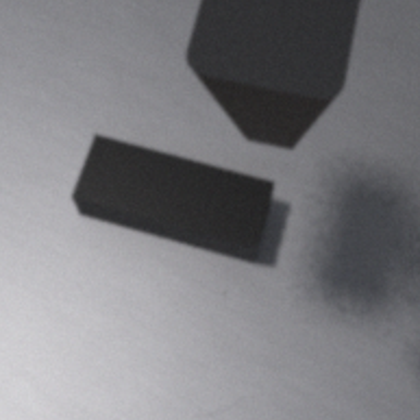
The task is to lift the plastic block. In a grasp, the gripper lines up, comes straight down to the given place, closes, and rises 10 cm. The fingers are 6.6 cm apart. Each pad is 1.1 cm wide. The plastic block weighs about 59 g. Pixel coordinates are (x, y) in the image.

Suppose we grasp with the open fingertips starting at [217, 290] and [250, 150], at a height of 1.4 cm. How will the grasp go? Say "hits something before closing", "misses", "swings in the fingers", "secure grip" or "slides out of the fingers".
secure grip
